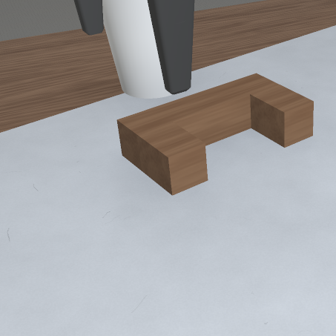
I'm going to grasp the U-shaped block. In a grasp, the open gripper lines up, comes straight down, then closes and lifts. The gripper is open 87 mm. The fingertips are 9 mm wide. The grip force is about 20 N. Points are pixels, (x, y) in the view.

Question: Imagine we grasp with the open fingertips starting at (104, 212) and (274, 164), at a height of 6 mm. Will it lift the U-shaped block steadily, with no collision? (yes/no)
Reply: no
